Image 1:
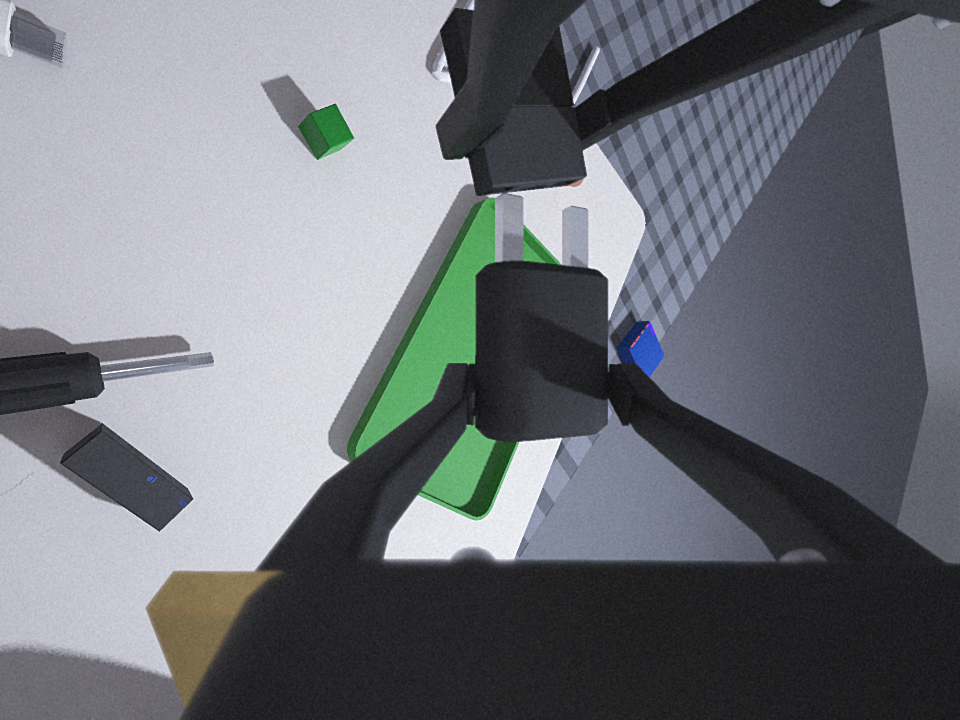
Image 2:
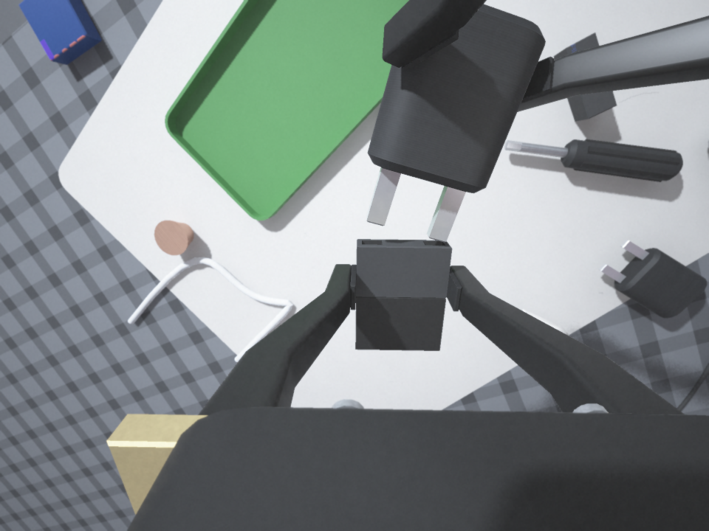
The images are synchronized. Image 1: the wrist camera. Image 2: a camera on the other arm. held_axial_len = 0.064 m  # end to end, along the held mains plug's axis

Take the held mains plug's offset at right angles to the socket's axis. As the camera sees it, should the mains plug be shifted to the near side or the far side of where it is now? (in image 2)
the far side

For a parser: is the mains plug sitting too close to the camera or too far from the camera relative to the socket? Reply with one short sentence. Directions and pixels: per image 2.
It is too close to the camera.

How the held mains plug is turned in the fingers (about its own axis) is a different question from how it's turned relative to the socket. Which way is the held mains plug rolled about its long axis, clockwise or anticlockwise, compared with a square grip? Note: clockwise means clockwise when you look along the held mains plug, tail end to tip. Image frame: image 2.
clockwise

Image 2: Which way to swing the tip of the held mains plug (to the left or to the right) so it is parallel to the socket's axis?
right
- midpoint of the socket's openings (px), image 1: (533, 186)
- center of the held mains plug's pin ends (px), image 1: (543, 202)
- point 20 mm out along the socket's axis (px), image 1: (548, 257)
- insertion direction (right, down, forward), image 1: [-0.22, -0.97, -0.14]
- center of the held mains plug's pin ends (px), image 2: (405, 231)
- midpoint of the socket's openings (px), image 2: (403, 242)
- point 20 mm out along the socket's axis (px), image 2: (406, 185)
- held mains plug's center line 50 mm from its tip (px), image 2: (460, 70)
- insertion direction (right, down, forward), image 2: [-0.01, 0.93, 0.37]
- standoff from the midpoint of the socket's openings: 5 mm
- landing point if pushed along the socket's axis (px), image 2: (404, 245)
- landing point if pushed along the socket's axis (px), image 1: (539, 183)

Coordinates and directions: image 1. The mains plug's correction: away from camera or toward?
Away from the camera.

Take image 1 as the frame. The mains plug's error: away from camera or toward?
Toward the camera.
